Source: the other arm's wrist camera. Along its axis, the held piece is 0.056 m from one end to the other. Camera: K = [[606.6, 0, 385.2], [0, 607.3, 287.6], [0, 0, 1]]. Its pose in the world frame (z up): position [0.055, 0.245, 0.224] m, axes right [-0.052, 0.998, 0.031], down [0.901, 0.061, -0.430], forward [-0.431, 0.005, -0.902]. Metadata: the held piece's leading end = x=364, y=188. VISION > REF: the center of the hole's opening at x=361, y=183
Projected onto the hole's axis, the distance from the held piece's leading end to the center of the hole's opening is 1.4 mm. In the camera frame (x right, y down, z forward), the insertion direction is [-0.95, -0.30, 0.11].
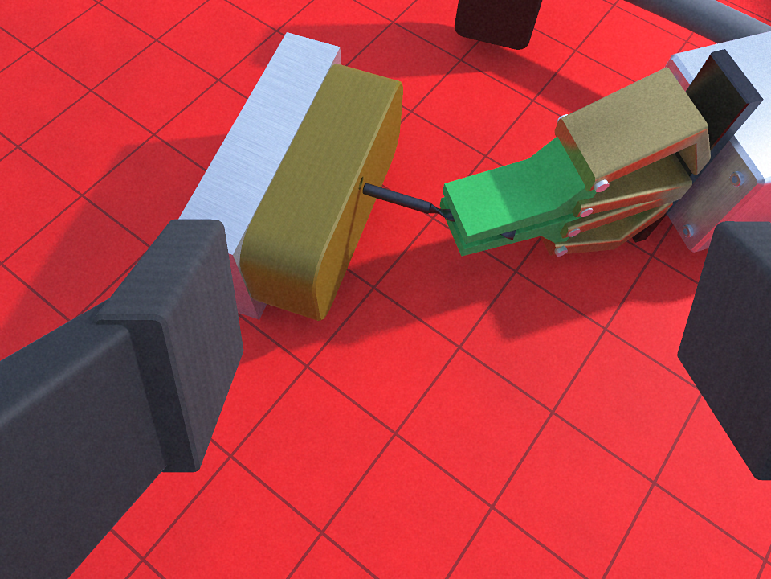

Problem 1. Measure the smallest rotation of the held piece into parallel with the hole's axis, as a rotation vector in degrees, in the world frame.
[0, 0, 0]
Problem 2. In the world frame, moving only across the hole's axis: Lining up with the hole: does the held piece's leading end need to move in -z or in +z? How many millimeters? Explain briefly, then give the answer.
Move down in the image ≈ -1.4 mm, along [0.80, -0.23, -0.55]
Move away from the camera ≈ -0.6 mm, along [-0.53, 0.15, -0.84]
z: -1.4 × -0.55 + -0.6 × -0.84 = 1.3 mm
Final answer: +z, 1.3 mm
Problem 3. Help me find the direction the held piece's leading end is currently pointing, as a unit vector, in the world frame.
[-0.27, -0.96, 0.00]
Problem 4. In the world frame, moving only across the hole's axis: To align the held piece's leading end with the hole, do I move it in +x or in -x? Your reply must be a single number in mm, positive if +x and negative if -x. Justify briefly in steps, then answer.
Move down in the image ≈ -1.4 mm, along [0.80, -0.23, -0.55]
Move away from the camera ≈ -0.6 mm, along [-0.53, 0.15, -0.84]
x: -1.4 × 0.8 + -0.6 × -0.53 = -0.8 mm
Final answer: -0.8
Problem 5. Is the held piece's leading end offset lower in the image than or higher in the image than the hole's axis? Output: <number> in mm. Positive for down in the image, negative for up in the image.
1.4
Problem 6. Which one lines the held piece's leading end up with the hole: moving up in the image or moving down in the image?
up
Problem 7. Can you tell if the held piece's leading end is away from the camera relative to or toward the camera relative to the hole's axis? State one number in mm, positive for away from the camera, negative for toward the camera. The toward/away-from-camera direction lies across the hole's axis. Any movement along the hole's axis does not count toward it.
0.6
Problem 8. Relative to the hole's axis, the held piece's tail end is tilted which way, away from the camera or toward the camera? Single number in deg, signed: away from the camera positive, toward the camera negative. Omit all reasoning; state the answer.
0
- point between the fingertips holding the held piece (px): x=453, y=220
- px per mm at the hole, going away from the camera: 0.6
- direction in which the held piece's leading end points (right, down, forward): [-0.95, -0.31, 0.11]
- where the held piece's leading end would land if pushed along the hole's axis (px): x=360, y=187
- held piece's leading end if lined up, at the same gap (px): x=364, y=184
